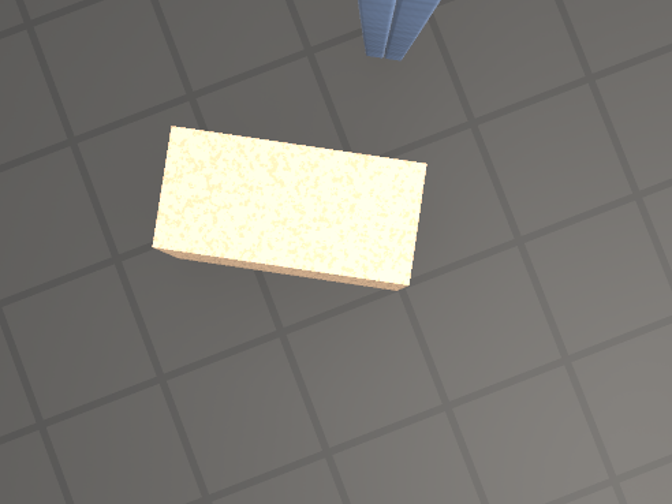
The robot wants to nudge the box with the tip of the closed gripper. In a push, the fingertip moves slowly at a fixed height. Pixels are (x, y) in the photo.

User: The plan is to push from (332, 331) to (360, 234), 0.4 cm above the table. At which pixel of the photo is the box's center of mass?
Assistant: (292, 214)

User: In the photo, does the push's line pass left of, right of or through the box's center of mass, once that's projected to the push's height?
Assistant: Right of it

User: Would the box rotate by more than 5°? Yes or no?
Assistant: Yes
